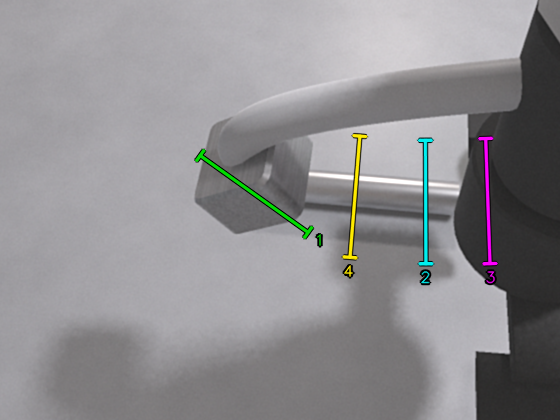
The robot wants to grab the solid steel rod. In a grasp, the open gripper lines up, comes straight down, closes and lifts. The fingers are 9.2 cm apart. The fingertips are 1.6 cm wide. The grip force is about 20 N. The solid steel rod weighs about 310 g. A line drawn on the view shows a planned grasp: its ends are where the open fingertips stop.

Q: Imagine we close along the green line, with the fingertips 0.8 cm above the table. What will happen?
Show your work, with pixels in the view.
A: Open fingertips: [200, 155] and [308, 232]
Way in: clear.
The fingers overlap it by 1.2 cm from their tips.
They only catch its edge, so the first finger pushes it aside.
Answer: A finger catches its edge, and pushes it aside.
